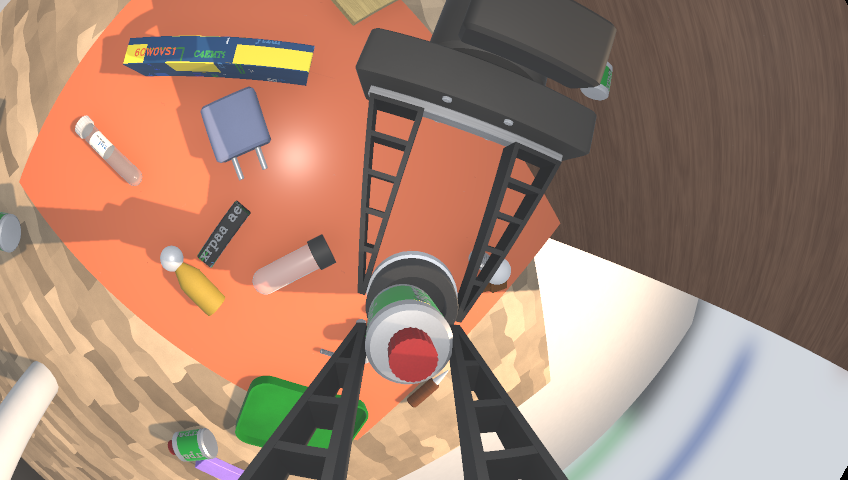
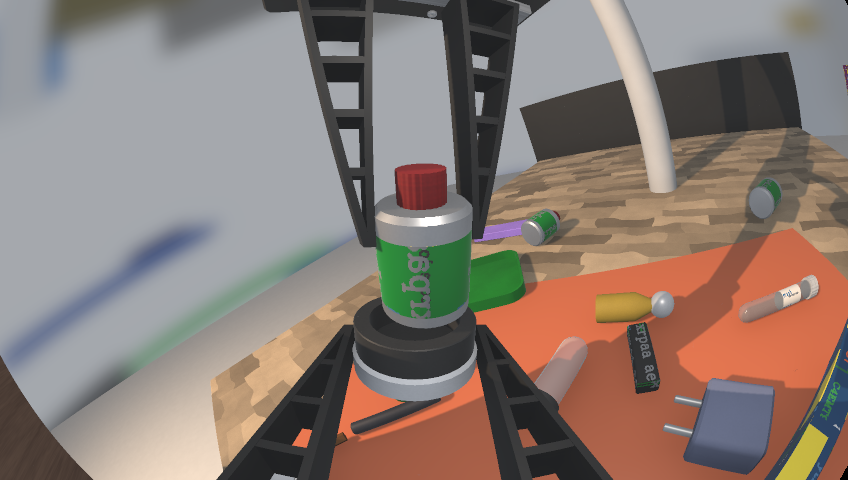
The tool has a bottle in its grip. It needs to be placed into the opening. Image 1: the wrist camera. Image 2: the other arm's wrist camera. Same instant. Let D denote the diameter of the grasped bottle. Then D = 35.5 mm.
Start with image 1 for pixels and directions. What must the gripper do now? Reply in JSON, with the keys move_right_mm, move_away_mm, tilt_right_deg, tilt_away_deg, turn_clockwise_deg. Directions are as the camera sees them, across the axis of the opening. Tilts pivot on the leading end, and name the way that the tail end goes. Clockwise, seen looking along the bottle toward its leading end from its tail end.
{"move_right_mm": 5.1, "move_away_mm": -1.9, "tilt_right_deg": -6, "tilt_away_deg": 10, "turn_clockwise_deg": 0}
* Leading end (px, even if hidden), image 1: (402, 315)
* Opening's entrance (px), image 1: (411, 309)
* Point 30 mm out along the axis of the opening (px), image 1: (412, 338)
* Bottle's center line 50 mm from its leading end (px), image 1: (411, 354)
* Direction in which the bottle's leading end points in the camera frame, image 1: [-0.11, -0.03, 0.99]
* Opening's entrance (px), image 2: (414, 316)
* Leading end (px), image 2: (425, 303)
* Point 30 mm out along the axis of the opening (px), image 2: (414, 245)
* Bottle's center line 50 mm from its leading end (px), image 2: (421, 185)
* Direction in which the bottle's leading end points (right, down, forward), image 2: [0.04, 0.91, 0.41]
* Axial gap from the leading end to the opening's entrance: 4.3 mm
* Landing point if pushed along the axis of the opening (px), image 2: (425, 312)
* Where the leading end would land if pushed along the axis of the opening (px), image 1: (402, 312)
